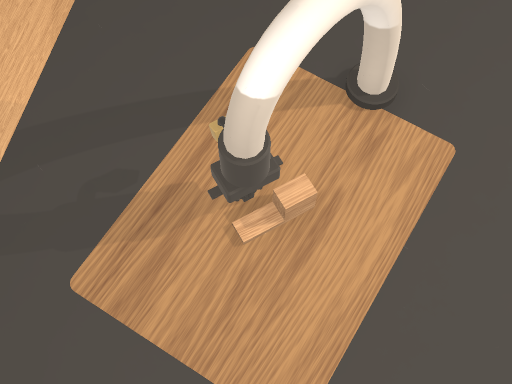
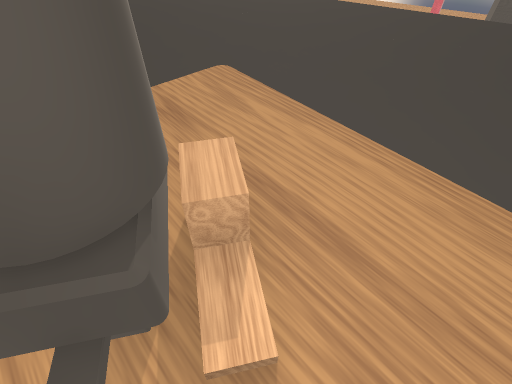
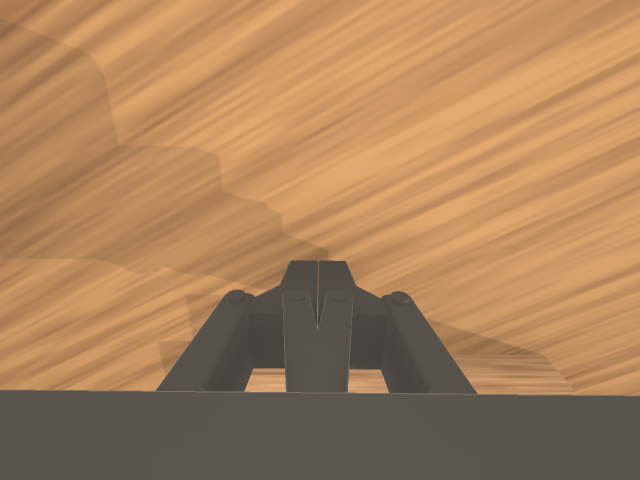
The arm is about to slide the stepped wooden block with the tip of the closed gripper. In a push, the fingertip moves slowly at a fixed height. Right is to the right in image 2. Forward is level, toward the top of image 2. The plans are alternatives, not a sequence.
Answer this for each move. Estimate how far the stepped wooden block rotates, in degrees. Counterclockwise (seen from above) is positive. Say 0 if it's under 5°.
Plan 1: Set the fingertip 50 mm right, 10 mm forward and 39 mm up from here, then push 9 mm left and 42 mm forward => 0
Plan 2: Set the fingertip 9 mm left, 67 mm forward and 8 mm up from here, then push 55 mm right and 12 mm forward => -16
